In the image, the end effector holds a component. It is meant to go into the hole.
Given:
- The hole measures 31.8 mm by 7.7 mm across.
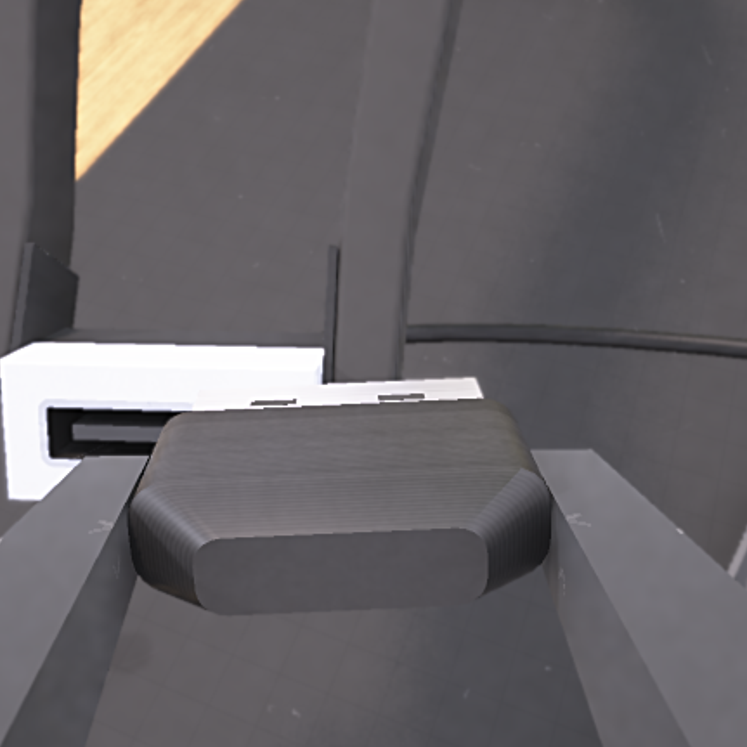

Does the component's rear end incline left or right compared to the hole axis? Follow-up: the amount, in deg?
7° right
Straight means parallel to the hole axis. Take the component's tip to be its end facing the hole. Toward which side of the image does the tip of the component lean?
Left
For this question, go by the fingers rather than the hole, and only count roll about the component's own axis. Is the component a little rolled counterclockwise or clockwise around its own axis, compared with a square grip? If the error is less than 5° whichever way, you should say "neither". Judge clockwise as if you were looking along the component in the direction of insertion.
neither
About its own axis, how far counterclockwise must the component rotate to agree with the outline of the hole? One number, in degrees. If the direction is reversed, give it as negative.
-2
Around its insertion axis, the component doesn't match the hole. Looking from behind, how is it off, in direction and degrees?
Counter-clockwise by 2°
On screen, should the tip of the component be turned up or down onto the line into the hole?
down
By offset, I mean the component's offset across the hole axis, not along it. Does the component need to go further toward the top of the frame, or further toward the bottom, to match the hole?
Further toward the bottom
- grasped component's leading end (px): [338, 411]
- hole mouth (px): [157, 436]
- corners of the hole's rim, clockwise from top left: [45, 406], [269, 413], [270, 466], [48, 458]
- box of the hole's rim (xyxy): [45, 406, 270, 466]
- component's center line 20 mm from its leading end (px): [339, 501]
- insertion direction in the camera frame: [0.11, -0.17, 0.98]
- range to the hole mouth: 12.9 cm
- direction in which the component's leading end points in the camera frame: [-0.01, -0.29, 0.96]
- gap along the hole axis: 0.0185 m
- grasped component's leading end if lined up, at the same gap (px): [108, 486]
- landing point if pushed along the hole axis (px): [354, 370]
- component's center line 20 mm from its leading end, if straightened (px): [313, 476]
